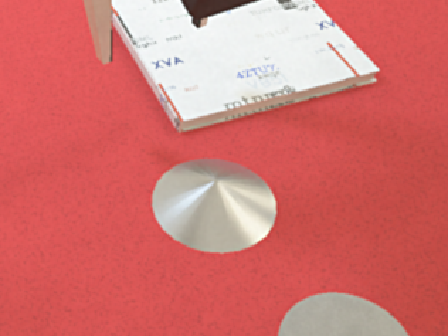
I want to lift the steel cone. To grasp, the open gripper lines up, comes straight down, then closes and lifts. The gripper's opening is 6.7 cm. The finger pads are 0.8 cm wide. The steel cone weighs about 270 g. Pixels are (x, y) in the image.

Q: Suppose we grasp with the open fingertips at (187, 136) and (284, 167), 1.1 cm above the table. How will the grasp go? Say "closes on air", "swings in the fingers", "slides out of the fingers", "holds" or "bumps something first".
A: closes on air
